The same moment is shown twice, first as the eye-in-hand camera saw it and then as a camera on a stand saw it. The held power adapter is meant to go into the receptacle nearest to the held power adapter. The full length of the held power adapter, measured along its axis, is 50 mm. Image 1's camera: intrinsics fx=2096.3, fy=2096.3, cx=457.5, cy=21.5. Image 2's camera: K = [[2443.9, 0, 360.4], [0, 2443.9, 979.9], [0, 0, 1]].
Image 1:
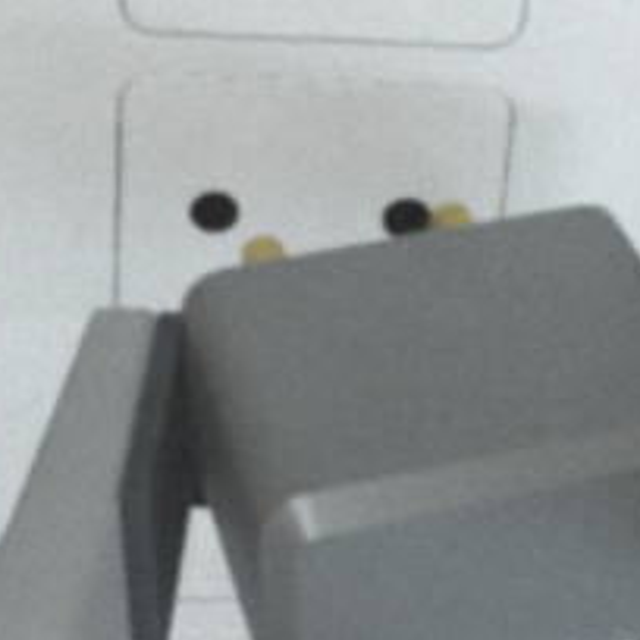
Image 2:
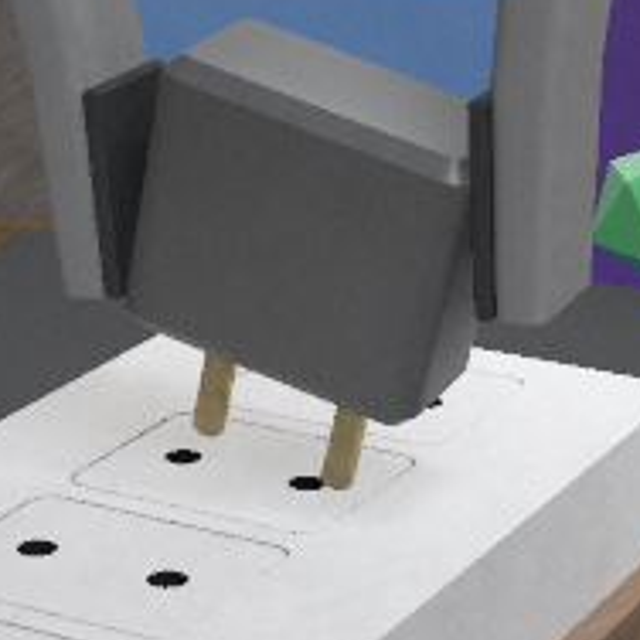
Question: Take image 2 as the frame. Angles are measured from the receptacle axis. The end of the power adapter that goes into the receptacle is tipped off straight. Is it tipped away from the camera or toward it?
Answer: away
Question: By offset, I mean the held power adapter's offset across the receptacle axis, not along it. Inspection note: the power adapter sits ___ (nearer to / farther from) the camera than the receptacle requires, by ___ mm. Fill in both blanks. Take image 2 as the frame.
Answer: Nearer to, 2.4 mm
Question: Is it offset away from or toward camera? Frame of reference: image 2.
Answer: Toward
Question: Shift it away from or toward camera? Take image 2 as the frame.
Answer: Away
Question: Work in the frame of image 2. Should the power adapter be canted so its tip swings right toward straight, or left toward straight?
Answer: Right
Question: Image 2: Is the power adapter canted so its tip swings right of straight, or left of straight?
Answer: Left
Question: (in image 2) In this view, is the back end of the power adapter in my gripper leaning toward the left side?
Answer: No
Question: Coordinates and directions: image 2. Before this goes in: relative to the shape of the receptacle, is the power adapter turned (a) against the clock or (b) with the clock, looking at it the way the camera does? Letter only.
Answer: a
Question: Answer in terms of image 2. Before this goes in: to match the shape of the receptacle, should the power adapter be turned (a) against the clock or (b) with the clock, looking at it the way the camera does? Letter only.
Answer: b
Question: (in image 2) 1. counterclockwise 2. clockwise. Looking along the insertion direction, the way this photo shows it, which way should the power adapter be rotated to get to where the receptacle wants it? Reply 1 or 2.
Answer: 2
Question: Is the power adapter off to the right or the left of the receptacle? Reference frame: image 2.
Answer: It's off to the right.
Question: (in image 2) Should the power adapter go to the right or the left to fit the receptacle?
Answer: It should go to the left.
